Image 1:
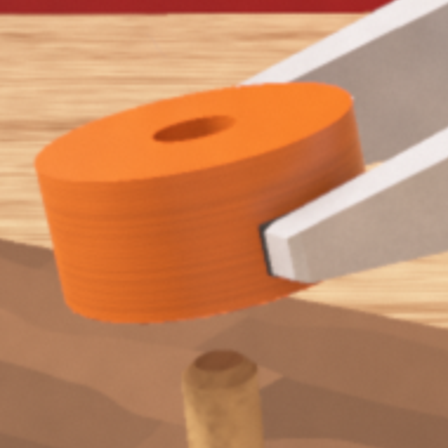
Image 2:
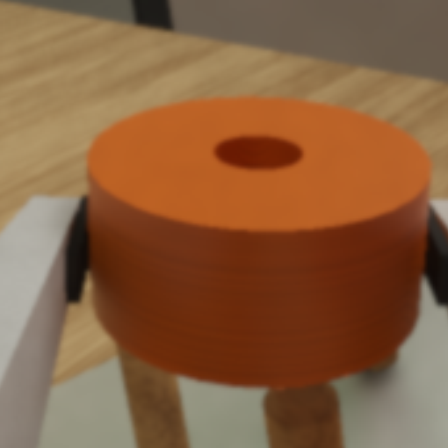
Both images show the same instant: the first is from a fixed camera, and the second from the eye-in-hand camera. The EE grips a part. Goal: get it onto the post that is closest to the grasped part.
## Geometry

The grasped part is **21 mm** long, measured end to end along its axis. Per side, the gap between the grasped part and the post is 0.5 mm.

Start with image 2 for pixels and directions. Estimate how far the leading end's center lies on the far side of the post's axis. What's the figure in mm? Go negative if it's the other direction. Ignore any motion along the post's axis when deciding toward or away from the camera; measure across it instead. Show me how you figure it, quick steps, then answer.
Image 2: leading end at [254, 288], post at [299, 389]
Image 1: leading end at [222, 263], post at [218, 360]
Let g be the gap along the axis, d the offset away from image 2's camera, and s the offset to the right in image 2
s ≈ -4.4 mm
In image 2 it looks 14.1 mm out along the axis: 0.78 g + 0.62 d + 0.01 s = 14.1
In image 1 it looks 14.1 mm out along the axis: 0.9 g - 0.23 d + 0.38 s = 14.1
Solving: g = 17.7 mm, d = 0.6 mm
Final answer: 0.6
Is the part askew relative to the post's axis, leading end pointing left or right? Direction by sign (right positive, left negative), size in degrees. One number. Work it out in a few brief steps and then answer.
Leading end at [254, 288]
20 mm back along its center line: [258, 158]
If it were straight, that would be at [236, 161]
The difference has a component of 21.8 px right
At about 7.33 px/mm, that's 21.8 / 7.33 = 3.0 mm
Its tail end leans asin(3.0 / 20) = 9° that way, so its leading end points left
Final answer: -9
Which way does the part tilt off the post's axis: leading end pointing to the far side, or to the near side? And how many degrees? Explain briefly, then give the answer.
If it were straight, the part would be seen about 57° from end-on
It's seen about 60° from end-on
Its tail end leans 60 - 57 = 3° to the far side, so its leading end points to the near side
Final answer: Near side, 3 degrees
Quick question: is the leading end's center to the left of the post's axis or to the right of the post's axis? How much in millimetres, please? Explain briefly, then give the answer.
Leading end at [254, 288], post at [299, 389]
Gap along the axis ≈ 17.7 mm
Pushed straight on, it lands at [269, 391]
Its miss has a component of 29.7 px left
Scale that way ≈ 6.75 px/mm
Offset = 29.7 / 6.75 = 4.4 mm
Final answer: Left, 4.4 mm
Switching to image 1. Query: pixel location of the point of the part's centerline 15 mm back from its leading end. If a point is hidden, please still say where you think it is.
[202, 167]
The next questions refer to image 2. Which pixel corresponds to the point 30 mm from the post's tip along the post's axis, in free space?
[275, 209]
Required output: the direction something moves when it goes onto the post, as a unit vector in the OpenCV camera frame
[0.14, 0.94, 0.31]
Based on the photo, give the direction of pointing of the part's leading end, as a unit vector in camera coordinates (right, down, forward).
[-0.01, 0.96, 0.27]
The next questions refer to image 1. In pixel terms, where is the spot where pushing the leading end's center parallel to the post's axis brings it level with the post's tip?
[232, 370]
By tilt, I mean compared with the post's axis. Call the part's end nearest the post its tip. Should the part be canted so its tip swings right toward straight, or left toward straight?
Left
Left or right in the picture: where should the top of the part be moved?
Right
